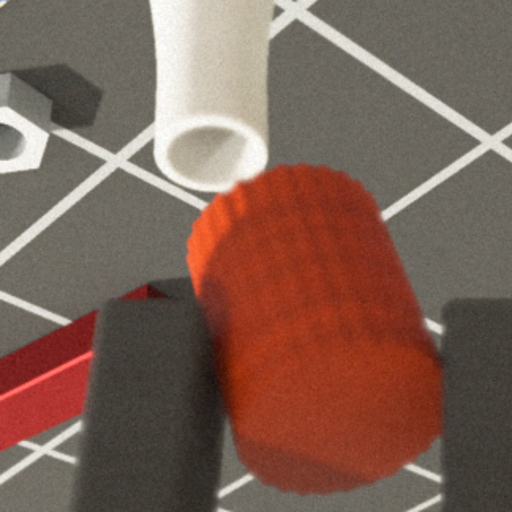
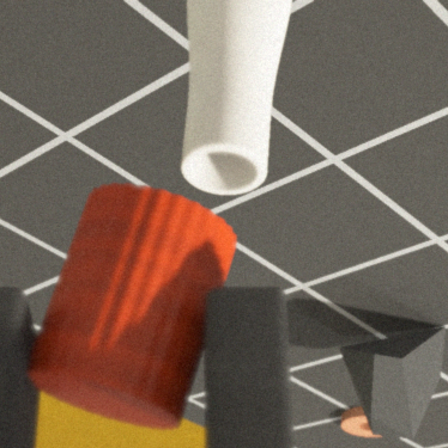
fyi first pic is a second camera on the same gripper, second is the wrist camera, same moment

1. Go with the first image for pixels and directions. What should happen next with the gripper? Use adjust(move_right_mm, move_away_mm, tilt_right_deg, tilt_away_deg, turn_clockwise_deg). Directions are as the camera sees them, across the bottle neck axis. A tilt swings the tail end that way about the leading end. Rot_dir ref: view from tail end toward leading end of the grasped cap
adjust(-6.7, -1.5, -11, 10, 0)

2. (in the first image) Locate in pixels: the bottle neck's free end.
[211, 155]

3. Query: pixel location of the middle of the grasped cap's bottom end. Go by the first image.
[286, 241]

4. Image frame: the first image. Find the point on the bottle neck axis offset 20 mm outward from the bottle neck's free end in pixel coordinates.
[210, 330]

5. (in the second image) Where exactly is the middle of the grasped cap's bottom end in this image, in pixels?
[162, 221]

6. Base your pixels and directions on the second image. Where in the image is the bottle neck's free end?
[223, 171]

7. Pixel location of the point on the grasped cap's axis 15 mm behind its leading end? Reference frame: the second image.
[122, 338]

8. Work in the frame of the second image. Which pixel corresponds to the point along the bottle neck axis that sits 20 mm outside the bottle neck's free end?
[210, 316]

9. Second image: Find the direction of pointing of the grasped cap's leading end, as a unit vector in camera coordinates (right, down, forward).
[0.29, -0.90, 0.31]

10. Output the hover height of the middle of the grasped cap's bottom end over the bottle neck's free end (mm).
9.2

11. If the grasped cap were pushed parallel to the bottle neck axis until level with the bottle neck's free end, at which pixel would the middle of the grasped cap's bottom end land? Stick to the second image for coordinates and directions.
[170, 157]

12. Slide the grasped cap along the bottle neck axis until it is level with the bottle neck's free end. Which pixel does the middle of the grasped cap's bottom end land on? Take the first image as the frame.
[283, 166]

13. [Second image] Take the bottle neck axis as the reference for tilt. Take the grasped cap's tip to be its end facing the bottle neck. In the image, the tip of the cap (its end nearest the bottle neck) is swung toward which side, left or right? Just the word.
right

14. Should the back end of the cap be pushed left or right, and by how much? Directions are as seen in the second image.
Right, 11°
